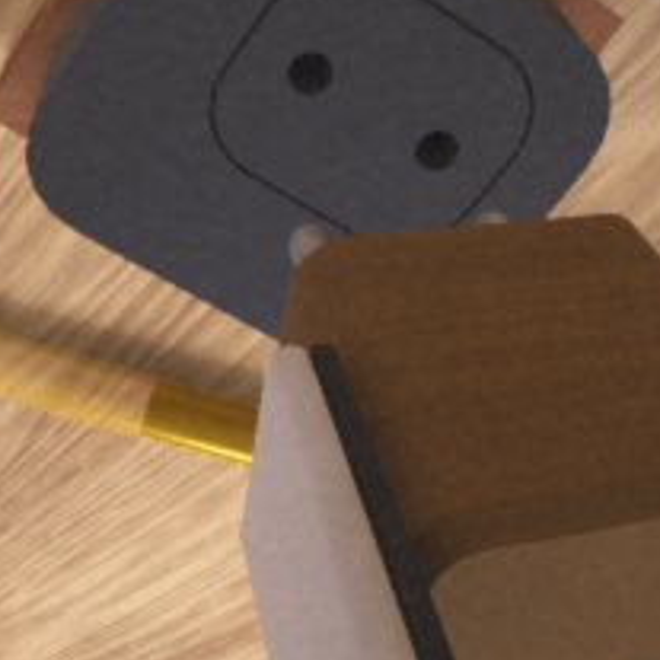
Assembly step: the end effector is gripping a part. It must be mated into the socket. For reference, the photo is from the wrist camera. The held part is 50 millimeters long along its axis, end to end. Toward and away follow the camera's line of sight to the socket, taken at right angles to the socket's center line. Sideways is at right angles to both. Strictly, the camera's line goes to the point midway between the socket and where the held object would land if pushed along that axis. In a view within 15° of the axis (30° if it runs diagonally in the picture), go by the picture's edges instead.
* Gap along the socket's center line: 24.5 mm

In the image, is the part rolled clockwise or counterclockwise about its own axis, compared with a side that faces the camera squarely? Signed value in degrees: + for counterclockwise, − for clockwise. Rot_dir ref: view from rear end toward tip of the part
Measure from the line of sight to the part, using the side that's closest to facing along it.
-33

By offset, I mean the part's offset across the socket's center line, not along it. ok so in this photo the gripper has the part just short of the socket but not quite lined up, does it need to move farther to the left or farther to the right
farther to the right

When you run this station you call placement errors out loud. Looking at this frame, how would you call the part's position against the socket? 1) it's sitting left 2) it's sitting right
1
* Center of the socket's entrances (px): (375, 113)
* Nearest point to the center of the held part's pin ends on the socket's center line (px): (409, 222)

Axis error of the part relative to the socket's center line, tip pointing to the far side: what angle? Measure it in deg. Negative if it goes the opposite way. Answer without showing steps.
-4
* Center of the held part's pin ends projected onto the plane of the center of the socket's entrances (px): (368, 123)

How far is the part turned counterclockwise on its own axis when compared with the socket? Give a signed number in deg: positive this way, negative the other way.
30

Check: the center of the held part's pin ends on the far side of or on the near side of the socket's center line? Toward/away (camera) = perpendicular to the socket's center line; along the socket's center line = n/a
Far side
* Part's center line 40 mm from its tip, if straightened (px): (475, 525)

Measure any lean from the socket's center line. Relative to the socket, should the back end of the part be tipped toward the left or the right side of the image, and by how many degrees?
Toward the left side, 8 degrees

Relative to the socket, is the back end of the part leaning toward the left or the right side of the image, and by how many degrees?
Toward the right side, 8 degrees
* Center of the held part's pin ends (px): (400, 233)
